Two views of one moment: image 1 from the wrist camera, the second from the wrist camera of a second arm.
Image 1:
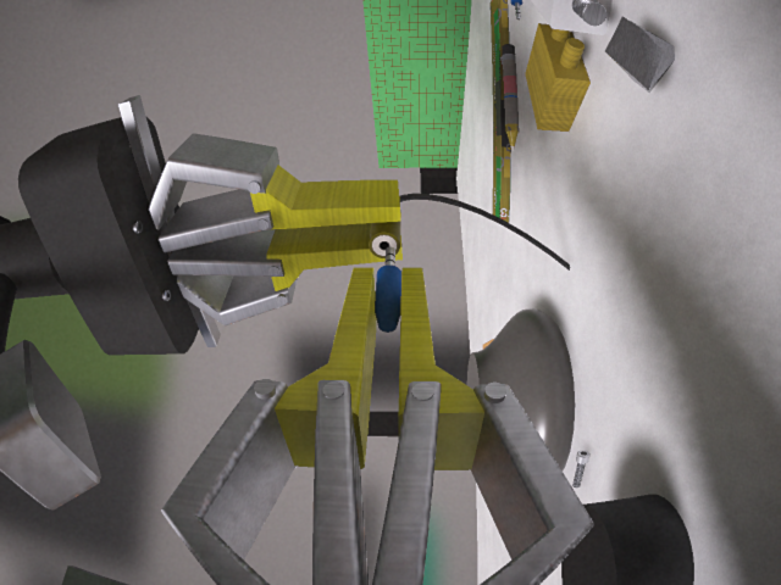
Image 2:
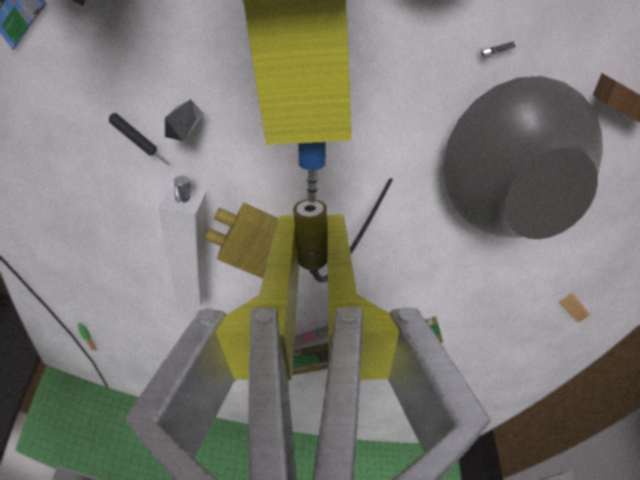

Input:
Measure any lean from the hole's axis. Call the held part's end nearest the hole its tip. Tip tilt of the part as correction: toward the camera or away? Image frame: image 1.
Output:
As correction, the tip should be tilted 2° away from the camera.

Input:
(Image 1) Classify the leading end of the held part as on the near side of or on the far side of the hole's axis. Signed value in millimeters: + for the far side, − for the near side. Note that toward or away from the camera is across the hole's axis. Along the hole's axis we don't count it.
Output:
0.5

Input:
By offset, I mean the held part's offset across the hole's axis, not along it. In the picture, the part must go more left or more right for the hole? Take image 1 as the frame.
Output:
More left

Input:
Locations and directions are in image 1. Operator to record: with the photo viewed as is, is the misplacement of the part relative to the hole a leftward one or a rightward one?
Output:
Rightward

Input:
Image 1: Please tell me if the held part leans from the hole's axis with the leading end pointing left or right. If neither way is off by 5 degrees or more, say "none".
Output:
none

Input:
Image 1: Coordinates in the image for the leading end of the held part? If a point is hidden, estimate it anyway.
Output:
[390, 250]

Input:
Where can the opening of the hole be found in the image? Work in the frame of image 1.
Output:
[384, 245]

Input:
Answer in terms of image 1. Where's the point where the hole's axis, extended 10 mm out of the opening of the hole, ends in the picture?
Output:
[383, 261]

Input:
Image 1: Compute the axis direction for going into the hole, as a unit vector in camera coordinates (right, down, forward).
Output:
[0.02, -0.65, 0.76]

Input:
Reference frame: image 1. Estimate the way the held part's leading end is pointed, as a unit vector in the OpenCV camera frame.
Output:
[0.01, -0.67, 0.74]

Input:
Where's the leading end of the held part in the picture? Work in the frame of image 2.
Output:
[312, 200]

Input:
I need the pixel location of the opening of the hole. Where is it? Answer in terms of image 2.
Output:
[310, 208]

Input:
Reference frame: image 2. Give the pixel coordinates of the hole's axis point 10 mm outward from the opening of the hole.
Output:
[308, 183]

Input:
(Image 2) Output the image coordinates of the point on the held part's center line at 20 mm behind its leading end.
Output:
[312, 146]

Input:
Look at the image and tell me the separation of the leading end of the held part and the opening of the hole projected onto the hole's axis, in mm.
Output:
1.7 mm

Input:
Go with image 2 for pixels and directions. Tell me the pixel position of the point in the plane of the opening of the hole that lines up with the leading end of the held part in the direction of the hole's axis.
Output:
[312, 204]

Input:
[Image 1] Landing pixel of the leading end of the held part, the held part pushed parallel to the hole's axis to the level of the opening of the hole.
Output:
[390, 247]
